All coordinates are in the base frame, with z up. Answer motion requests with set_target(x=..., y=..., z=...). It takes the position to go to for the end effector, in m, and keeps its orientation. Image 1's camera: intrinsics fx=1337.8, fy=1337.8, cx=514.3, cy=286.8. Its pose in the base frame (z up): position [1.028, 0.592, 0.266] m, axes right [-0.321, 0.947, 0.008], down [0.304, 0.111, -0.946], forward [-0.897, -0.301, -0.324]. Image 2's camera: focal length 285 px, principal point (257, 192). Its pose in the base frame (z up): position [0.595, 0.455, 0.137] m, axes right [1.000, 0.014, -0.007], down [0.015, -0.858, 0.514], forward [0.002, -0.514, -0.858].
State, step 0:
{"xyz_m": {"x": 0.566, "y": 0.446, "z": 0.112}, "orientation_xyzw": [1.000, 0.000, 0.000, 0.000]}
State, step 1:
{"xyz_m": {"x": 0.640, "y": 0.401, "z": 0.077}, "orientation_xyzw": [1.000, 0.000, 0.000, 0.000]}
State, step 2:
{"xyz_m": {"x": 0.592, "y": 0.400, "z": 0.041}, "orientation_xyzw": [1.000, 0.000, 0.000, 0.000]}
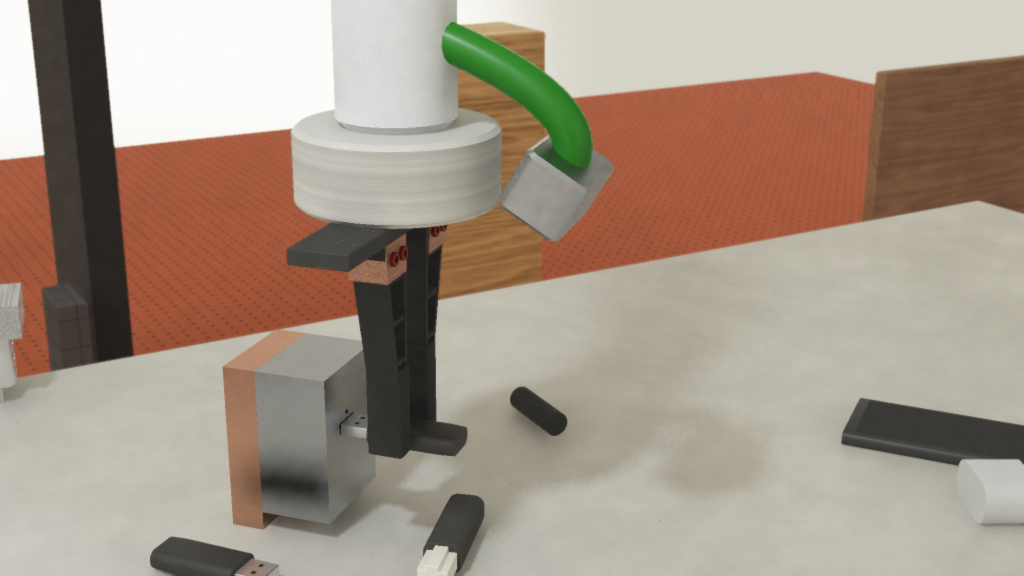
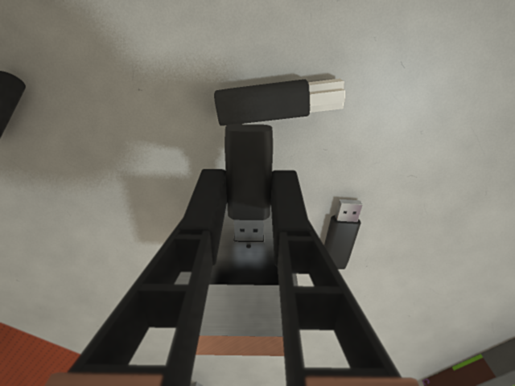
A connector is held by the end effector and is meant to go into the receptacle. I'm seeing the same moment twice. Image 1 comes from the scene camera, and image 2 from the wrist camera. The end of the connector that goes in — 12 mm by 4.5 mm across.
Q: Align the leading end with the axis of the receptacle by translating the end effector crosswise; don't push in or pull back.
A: set_target(x=0.592, y=0.400, z=0.041)
